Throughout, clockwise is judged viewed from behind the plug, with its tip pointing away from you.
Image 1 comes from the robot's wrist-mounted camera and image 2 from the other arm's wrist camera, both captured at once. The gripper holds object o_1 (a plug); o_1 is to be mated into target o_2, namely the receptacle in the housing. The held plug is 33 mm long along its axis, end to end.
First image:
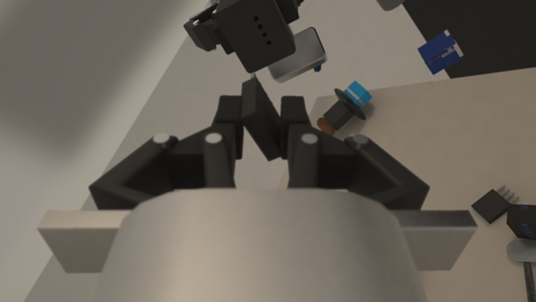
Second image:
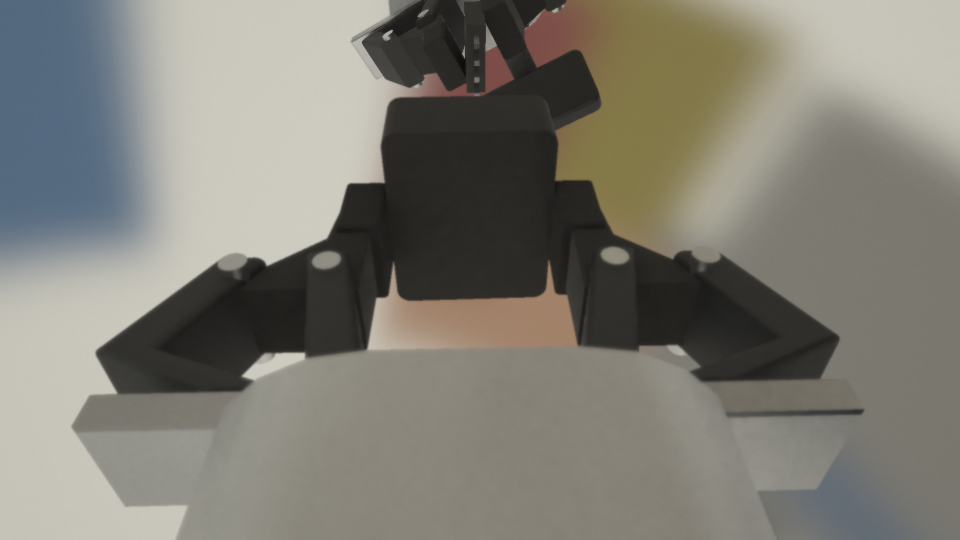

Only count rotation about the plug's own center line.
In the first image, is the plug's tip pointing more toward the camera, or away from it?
Away
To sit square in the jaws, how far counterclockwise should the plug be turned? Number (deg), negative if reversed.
-28.0
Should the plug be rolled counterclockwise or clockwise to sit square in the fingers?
Clockwise
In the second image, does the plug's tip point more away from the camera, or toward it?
Toward
